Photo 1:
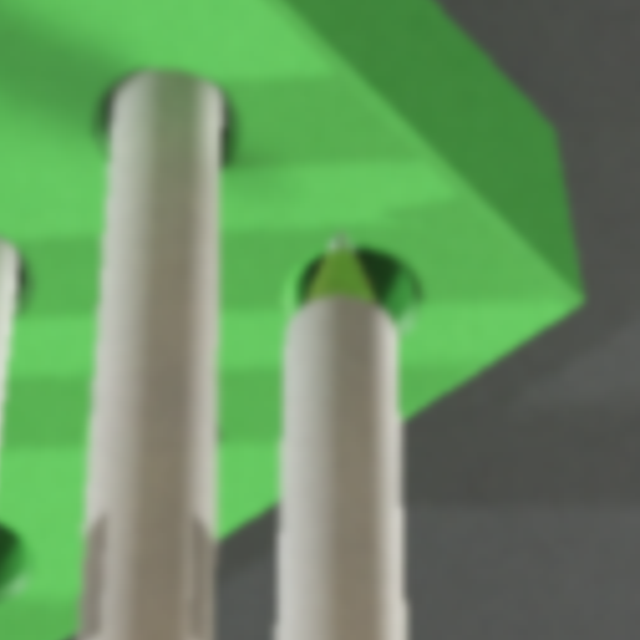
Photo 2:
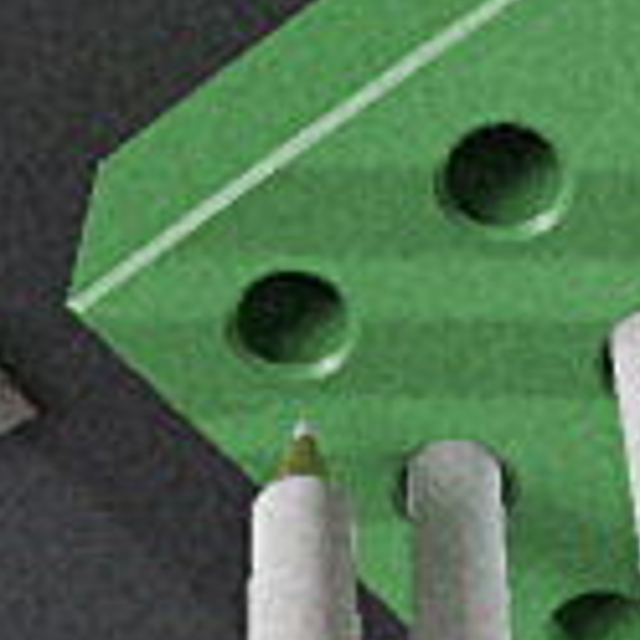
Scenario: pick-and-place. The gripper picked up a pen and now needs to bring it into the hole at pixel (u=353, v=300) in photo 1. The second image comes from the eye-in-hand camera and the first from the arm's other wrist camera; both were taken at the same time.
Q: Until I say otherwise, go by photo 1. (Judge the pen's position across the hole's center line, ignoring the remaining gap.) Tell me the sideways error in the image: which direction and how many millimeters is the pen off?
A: Left, 1 mm
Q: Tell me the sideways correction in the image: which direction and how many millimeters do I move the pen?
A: Right, 1 mm
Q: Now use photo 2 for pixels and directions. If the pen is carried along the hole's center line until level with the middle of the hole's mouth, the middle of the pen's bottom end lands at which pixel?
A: x=304, y=407
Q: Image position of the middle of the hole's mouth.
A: x=291, y=325
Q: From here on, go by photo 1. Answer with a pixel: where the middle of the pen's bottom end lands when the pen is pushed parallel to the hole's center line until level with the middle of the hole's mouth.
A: x=339, y=216
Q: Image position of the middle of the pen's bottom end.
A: x=340, y=235
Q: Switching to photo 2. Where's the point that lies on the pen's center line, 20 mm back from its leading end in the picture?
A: x=304, y=586
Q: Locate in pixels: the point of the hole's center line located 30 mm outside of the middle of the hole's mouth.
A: x=275, y=569
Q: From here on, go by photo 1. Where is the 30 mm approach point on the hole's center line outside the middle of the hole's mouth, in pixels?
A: x=369, y=582
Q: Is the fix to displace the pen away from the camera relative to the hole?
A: Yes
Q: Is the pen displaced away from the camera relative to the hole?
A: No
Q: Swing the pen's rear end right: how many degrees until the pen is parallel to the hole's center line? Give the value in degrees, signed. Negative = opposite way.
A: 2
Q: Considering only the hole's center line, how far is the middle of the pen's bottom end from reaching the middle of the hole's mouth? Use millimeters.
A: 2 mm
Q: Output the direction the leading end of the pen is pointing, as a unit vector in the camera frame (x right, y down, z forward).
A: [0.00, -0.67, 0.74]
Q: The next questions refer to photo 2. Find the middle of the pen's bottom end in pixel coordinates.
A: x=304, y=424
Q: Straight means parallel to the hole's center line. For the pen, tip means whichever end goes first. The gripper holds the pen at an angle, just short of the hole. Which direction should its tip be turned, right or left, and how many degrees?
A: Right, 2 degrees
